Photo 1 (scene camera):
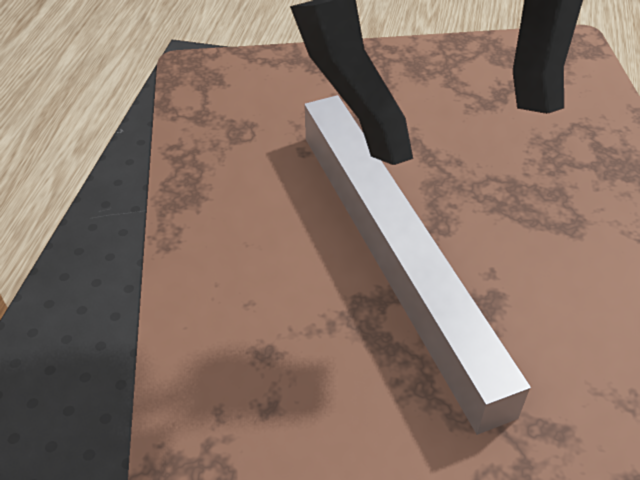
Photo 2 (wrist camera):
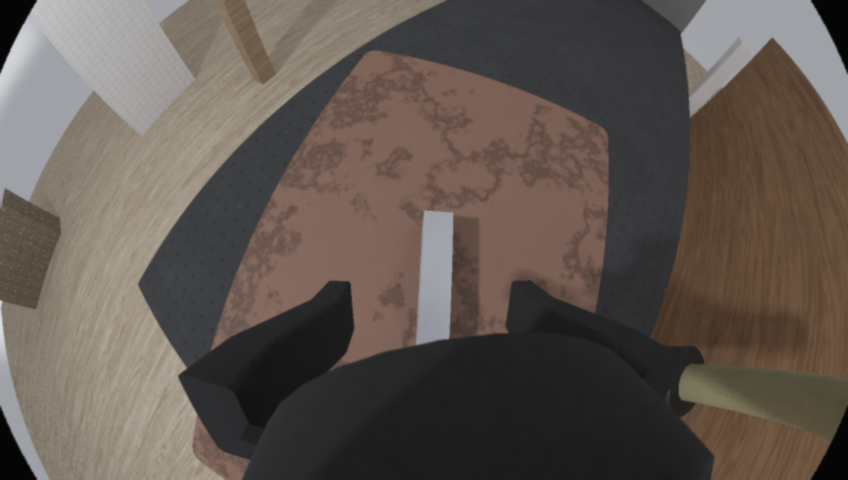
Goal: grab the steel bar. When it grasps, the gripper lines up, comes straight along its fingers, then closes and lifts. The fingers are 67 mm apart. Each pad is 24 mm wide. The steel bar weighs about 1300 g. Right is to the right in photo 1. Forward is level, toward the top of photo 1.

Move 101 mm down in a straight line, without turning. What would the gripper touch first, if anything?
Nothing
